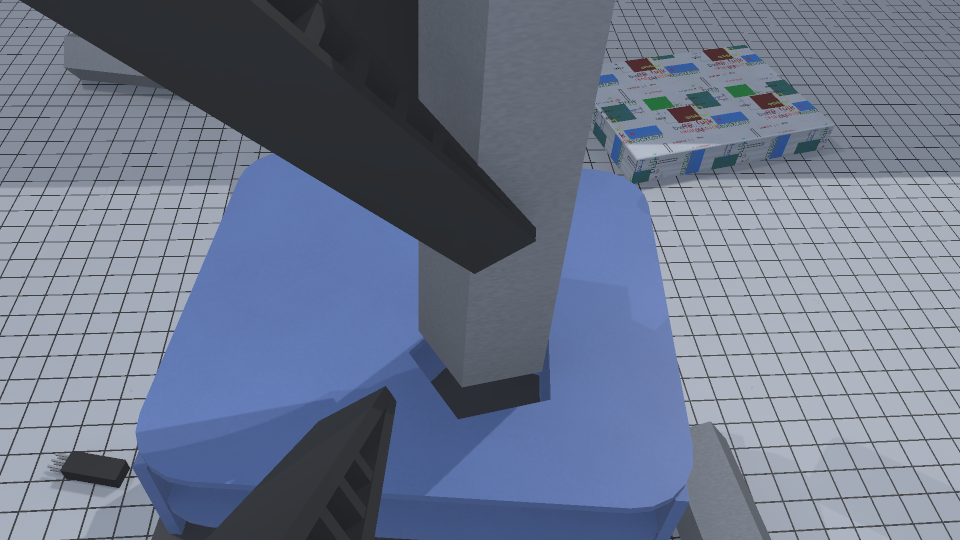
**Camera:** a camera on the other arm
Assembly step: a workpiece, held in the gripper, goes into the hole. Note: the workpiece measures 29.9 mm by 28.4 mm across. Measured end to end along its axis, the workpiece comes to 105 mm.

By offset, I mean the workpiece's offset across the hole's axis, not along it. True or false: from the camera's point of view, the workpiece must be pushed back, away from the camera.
False
